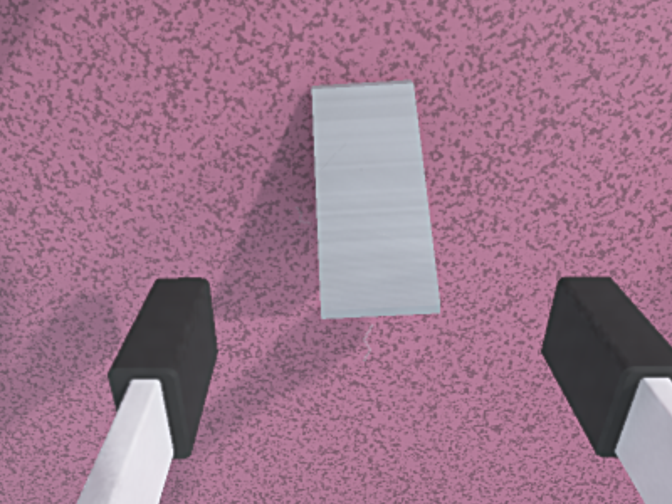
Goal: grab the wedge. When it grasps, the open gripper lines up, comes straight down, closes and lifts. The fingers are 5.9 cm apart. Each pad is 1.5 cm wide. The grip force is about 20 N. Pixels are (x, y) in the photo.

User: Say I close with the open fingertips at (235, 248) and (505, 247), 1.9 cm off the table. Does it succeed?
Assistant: Yes.
